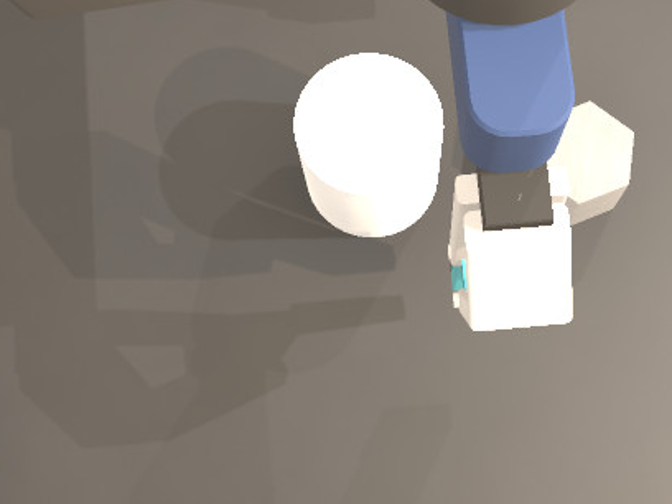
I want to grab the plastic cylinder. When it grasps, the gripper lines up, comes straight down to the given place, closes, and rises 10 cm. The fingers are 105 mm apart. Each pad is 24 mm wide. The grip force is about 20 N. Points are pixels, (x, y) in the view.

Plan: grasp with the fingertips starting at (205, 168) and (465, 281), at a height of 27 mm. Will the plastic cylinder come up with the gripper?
No
